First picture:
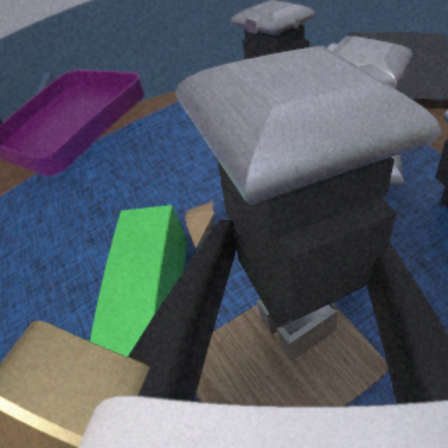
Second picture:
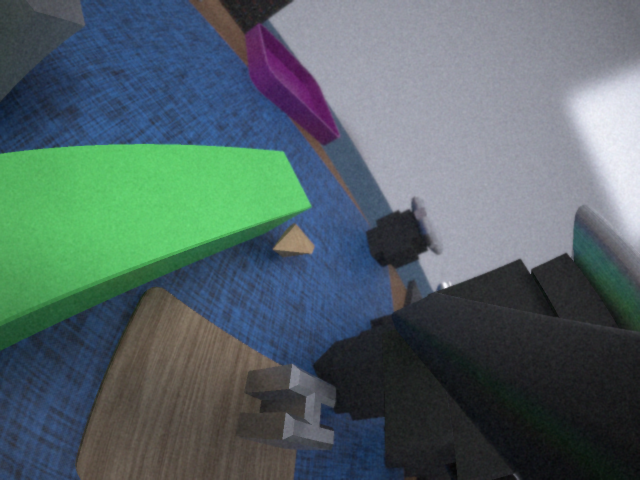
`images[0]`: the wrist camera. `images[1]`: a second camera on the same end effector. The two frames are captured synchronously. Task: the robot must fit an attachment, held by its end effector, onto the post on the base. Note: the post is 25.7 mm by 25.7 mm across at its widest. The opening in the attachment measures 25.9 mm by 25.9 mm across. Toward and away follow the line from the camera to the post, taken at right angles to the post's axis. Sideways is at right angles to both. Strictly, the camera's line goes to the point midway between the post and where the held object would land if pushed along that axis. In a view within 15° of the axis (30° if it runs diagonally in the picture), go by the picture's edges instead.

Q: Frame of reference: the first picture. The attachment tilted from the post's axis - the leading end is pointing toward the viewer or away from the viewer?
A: toward
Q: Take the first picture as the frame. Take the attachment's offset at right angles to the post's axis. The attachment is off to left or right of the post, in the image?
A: Right
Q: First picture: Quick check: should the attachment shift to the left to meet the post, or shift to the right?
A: It should shift to the left.
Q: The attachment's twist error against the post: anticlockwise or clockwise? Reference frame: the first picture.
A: The twist error is clockwise.
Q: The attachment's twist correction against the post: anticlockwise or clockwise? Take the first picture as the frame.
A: The twist correction is anticlockwise.
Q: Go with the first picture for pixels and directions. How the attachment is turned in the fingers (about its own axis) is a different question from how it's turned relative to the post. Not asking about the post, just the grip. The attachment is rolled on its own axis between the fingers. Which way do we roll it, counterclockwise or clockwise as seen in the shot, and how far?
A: Clockwise, 29°
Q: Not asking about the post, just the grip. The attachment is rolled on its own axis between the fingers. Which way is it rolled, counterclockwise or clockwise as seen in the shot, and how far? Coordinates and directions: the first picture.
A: Counterclockwise, 29°
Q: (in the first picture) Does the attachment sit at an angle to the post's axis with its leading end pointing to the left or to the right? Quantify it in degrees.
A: 3 deg left
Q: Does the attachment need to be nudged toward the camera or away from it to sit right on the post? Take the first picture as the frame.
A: Away from it
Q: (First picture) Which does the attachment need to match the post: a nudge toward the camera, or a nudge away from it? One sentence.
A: It needs a nudge away from the camera.
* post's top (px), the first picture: (296, 303)
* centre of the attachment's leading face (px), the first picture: (296, 270)
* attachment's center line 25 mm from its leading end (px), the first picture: (297, 222)
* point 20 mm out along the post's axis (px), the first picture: (293, 279)
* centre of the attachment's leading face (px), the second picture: (402, 406)
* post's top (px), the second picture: (317, 409)
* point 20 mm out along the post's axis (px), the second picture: (372, 402)
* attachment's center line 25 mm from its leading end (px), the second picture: (490, 383)
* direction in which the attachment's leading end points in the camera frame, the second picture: [-0.87, 0.35, 0.35]
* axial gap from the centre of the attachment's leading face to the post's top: 29.6 mm
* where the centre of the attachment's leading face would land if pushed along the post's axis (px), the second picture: (316, 417)
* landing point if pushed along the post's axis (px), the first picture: (300, 308)
